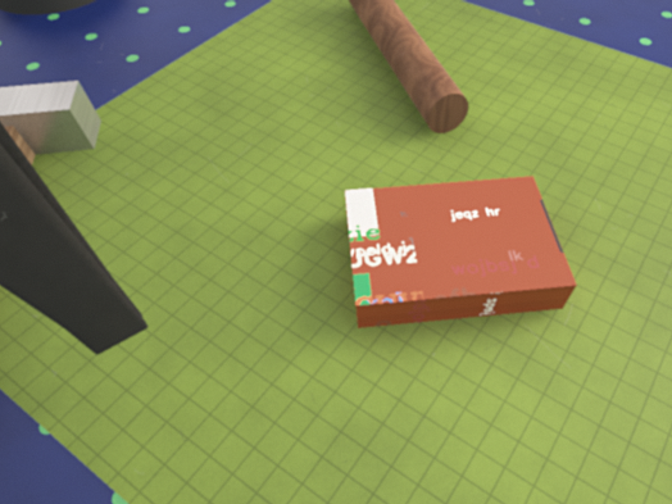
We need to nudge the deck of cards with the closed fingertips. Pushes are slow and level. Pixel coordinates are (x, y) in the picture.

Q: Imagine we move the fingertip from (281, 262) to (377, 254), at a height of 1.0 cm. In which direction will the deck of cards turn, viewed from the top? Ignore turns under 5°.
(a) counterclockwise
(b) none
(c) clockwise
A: b
